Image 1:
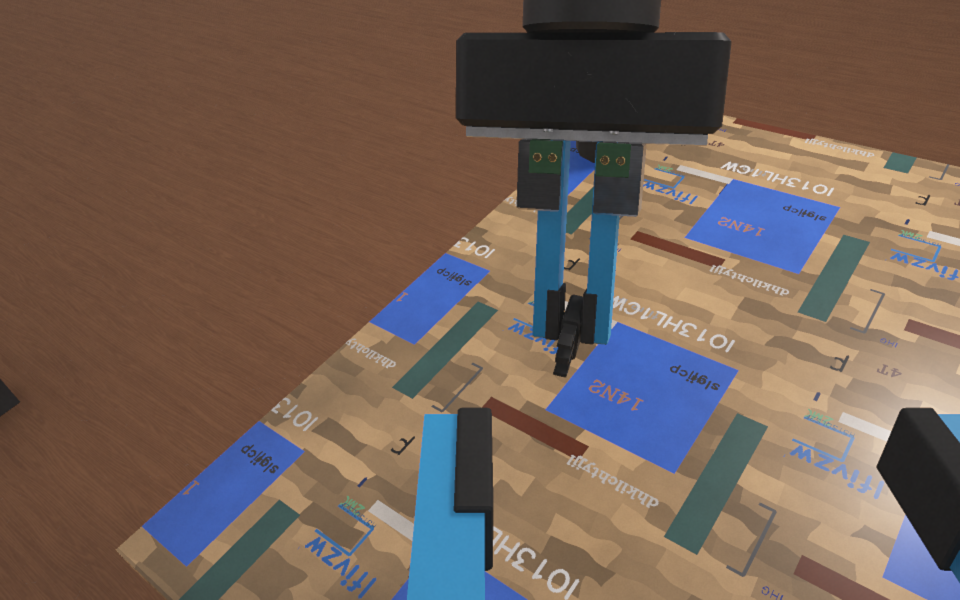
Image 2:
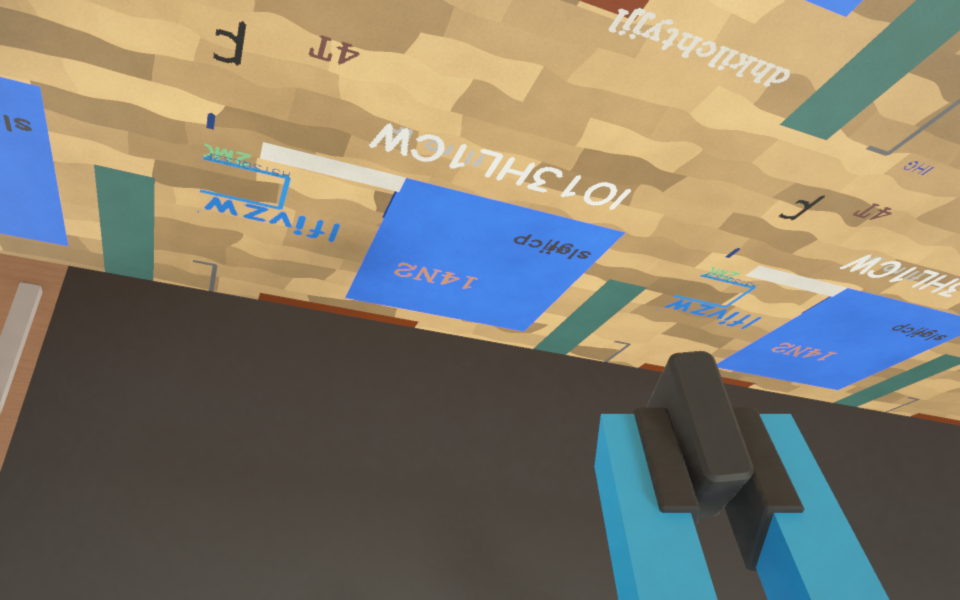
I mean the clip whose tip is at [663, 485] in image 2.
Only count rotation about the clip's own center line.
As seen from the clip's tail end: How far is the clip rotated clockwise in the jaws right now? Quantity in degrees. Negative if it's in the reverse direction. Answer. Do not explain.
-7
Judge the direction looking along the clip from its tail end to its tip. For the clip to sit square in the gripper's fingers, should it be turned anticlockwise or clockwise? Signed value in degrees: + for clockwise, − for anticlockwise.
7
